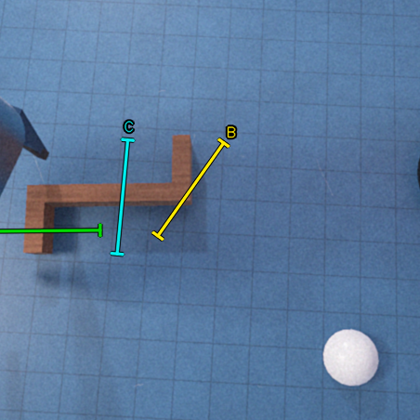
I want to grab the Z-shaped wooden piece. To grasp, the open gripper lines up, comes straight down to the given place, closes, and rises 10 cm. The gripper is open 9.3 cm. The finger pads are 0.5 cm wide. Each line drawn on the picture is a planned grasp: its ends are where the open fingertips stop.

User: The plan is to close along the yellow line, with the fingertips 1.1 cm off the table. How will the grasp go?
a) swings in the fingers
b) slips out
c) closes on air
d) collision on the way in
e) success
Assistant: b
